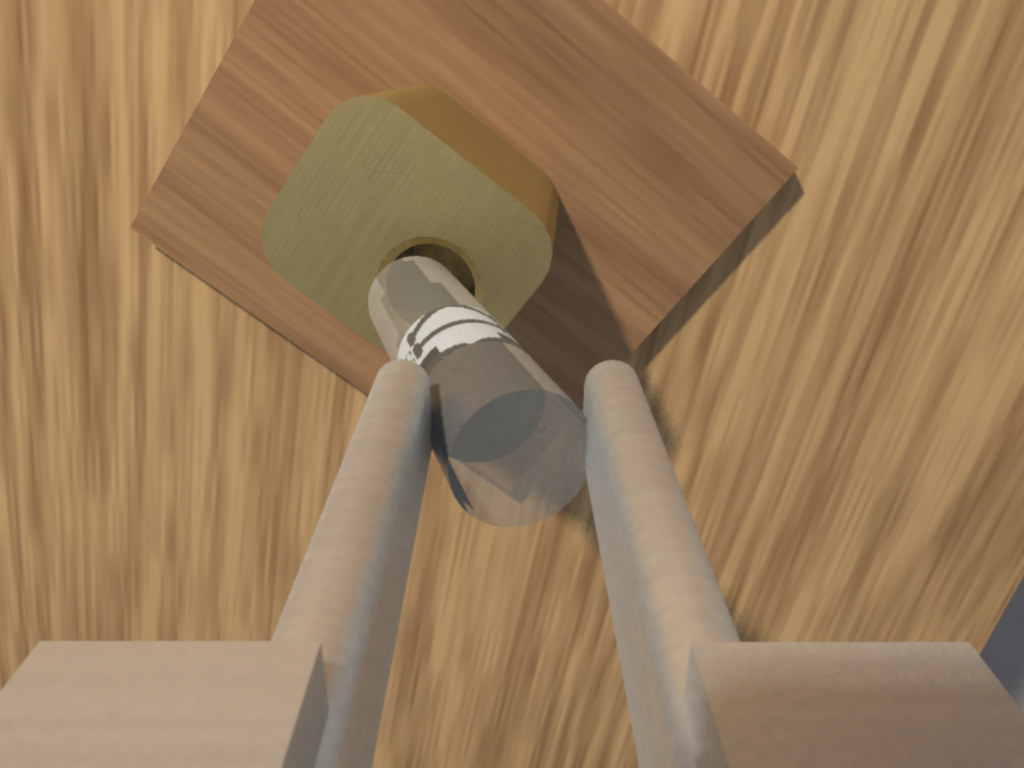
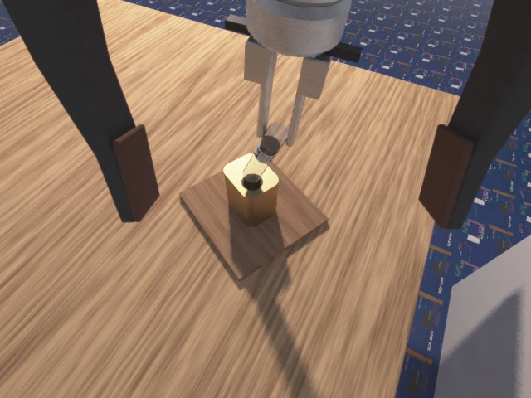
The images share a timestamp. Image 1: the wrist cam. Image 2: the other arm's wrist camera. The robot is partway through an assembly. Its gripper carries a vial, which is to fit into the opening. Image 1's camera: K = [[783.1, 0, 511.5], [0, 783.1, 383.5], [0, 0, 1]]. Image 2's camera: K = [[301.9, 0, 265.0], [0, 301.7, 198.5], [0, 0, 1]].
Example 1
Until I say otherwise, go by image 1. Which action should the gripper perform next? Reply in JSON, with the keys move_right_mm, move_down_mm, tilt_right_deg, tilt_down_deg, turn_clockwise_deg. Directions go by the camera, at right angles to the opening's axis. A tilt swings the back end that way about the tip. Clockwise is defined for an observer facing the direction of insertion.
{"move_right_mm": 1.5, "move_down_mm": 0.6, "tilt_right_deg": -22, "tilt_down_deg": 0, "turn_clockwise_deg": 0}

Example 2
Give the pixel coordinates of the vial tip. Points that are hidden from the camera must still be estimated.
(413, 300)

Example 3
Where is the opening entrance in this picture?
(429, 290)

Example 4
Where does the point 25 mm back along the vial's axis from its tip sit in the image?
(438, 336)

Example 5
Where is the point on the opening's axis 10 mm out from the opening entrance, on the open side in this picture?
(420, 303)

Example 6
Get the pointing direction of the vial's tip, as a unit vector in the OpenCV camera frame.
[-0.29, -0.36, 0.88]

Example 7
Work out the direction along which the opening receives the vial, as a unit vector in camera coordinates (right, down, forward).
[0.08, -0.39, 0.92]

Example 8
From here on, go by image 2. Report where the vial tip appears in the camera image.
(250, 175)

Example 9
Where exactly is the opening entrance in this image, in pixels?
(252, 181)

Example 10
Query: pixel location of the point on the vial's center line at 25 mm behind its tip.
(258, 162)

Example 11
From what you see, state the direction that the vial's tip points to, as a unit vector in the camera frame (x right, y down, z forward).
[-0.37, 0.45, 0.81]

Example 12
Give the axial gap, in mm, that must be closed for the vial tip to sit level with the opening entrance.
10.3 mm

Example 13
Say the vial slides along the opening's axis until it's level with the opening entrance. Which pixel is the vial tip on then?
(251, 181)

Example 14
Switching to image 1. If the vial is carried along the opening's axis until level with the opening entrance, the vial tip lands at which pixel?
(422, 287)

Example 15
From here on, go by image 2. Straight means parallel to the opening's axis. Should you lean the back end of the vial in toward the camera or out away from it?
away

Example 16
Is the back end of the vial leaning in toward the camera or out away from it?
toward
